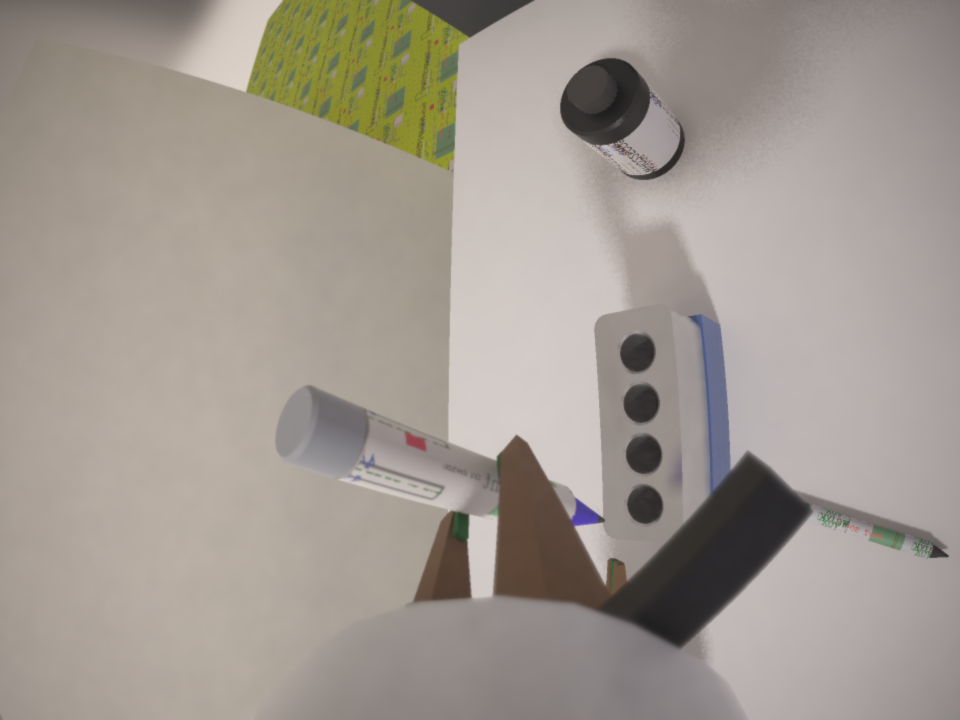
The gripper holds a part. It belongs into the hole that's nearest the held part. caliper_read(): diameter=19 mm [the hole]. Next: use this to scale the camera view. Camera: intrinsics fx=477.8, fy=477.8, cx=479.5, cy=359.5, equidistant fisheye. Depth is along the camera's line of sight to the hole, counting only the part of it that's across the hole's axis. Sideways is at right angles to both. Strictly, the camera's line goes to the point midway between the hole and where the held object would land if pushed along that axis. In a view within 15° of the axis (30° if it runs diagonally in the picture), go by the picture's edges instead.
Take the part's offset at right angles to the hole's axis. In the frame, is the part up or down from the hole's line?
It's up from the line in the frame.
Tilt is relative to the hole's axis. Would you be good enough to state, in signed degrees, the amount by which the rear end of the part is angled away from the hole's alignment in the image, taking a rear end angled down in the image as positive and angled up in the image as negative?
-16°
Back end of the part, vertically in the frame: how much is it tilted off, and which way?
16°, up
